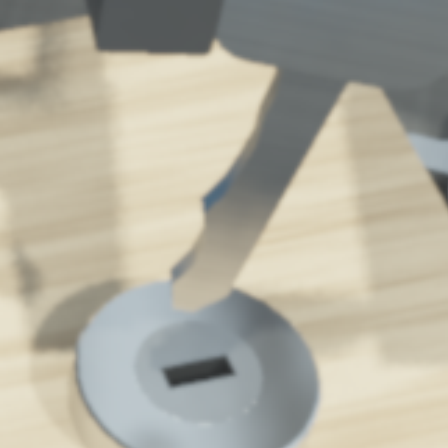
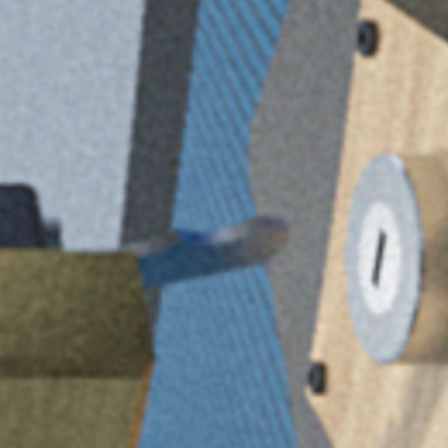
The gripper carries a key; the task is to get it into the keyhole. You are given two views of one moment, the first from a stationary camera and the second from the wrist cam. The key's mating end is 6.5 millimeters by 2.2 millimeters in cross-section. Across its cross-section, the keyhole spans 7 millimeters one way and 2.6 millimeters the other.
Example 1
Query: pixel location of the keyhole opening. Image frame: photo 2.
(379, 258)

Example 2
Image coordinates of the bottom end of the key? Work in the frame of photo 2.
(287, 230)

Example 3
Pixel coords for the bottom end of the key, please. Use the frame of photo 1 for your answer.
(182, 301)

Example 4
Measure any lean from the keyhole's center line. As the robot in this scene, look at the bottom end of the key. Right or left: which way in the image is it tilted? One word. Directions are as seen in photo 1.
left

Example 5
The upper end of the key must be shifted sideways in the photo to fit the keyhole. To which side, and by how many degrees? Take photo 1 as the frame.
Left, 11°

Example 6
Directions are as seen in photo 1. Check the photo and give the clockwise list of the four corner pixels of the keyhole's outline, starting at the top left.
(160, 368), (226, 354), (236, 375), (169, 389)

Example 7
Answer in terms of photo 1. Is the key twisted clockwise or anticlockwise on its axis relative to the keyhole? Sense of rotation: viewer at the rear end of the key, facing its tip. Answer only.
Clockwise

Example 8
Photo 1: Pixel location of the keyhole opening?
(198, 371)

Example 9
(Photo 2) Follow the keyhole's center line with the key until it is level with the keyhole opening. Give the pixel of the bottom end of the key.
(385, 232)

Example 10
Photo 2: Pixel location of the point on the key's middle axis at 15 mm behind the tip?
(157, 258)

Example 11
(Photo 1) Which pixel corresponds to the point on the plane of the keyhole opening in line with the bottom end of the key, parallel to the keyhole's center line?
(163, 374)

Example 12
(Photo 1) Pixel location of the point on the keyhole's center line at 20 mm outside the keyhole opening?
(233, 243)

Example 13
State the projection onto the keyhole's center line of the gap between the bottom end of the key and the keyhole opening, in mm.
11.8 mm

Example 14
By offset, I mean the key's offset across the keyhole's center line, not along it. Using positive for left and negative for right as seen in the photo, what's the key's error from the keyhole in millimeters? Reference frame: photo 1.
+3.2 mm

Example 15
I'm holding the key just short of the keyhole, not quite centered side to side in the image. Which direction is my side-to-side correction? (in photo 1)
Rightward.

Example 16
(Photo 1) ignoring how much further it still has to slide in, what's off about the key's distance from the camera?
it's too close

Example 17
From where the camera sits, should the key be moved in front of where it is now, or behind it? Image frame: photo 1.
behind

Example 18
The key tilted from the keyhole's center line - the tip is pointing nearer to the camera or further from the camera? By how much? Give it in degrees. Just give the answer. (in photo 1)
Nearer, 8 deg

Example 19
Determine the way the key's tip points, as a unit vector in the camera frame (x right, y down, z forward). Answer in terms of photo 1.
[-0.23, 0.64, 0.73]

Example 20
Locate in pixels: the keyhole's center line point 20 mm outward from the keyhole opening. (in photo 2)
(212, 256)

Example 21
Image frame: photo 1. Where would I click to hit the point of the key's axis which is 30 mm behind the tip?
(308, 71)

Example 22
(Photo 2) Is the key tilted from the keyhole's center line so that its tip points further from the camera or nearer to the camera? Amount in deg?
Nearer, 4 deg
